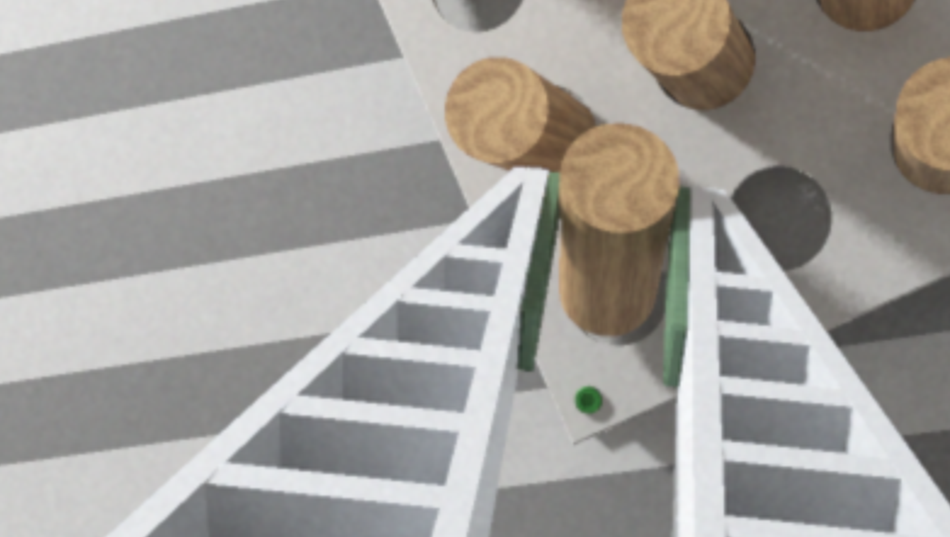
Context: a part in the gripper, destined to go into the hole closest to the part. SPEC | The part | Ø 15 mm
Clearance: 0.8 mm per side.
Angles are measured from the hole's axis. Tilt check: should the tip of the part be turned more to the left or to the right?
right
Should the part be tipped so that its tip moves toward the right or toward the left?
Its tip should move toward the right.
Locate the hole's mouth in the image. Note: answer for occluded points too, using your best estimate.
(617, 293)
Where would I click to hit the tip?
(607, 290)
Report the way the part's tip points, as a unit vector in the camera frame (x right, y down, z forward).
[-0.05, 0.37, 0.93]
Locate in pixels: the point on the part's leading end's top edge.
(607, 245)
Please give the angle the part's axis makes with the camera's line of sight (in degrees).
19.1
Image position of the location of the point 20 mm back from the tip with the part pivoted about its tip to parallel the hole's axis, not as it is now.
(579, 288)
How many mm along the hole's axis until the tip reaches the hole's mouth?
Hard to tell when looking along the axis: probably 0 to 12 mm. A side view would settle it.
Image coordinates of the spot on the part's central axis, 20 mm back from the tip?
(612, 244)
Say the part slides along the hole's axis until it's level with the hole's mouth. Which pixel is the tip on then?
(613, 290)
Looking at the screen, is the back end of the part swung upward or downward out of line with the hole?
upward
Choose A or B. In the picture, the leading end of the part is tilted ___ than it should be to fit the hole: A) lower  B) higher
A
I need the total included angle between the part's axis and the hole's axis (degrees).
22.6
